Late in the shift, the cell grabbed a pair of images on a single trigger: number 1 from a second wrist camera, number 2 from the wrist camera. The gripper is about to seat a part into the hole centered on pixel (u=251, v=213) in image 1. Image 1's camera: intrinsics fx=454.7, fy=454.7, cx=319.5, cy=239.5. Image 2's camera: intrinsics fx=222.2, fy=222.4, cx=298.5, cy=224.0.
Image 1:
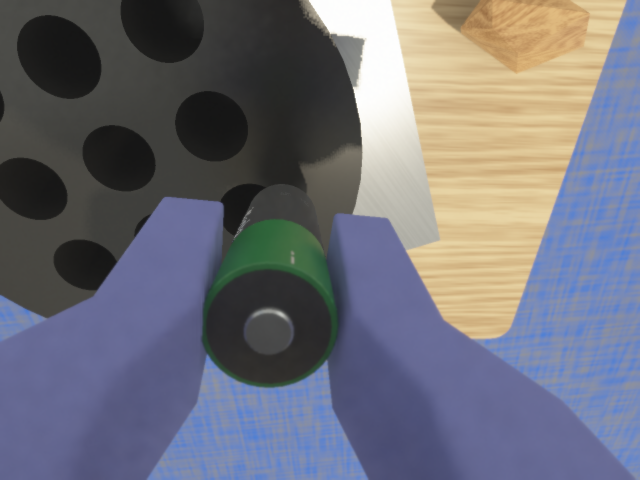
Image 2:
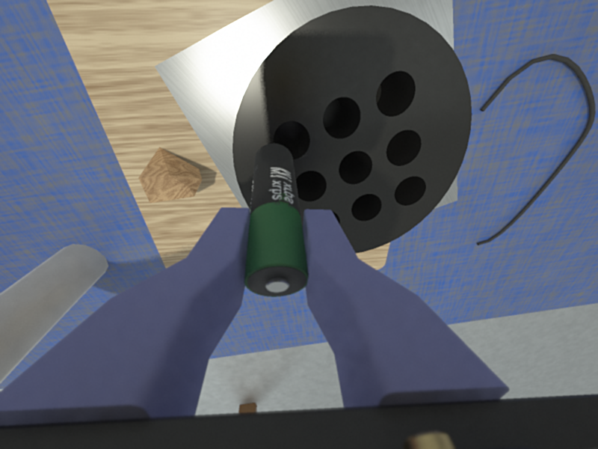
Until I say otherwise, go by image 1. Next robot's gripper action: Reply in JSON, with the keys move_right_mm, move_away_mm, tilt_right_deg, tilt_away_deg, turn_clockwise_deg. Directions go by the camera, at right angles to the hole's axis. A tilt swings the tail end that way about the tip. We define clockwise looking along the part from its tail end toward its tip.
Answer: {"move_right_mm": -8.9, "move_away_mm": 6.9, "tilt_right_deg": 2, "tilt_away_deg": 15, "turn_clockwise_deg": 0}
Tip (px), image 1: (282, 217)
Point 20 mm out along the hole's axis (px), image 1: (246, 248)
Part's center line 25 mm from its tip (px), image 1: (279, 243)
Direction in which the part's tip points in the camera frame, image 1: [-0.05, -0.27, 0.96]
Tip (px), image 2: (273, 161)
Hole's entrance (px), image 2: (291, 141)
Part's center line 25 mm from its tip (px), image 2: (274, 193)
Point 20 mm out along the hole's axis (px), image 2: (293, 149)
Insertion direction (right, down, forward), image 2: [-0.06, -0.52, 0.85]
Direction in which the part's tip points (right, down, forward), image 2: [-0.09, -0.72, 0.69]
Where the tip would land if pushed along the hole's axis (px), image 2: (274, 153)
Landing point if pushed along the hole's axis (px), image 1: (282, 195)
